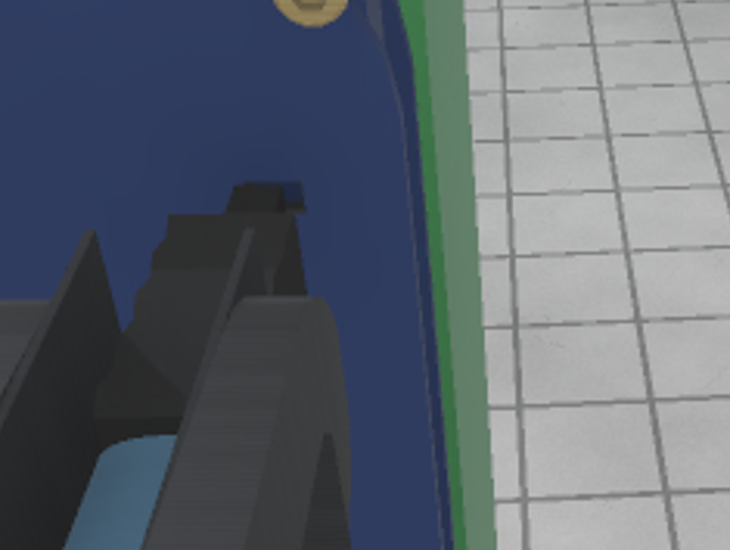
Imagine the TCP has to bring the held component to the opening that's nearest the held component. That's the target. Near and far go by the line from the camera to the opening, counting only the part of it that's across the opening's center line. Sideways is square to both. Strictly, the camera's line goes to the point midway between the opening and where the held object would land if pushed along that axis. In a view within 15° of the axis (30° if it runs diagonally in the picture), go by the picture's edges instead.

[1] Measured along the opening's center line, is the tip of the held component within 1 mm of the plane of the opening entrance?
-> yes
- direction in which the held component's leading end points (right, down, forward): [0.01, -0.60, 0.80]
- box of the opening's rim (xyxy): [246, 183, 303, 212]
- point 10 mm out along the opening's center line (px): (252, 270)
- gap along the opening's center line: 0 mm
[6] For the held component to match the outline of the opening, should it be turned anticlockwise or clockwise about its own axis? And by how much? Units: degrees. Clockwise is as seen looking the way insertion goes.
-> 0°
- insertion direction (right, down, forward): [0.01, -0.60, 0.80]
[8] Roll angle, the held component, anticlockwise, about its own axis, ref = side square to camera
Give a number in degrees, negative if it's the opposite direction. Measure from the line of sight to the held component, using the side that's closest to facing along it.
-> 23
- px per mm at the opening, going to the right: 12.8
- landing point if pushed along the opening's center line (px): (261, 194)
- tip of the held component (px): (260, 195)
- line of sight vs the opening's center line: 34°
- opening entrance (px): (274, 198)
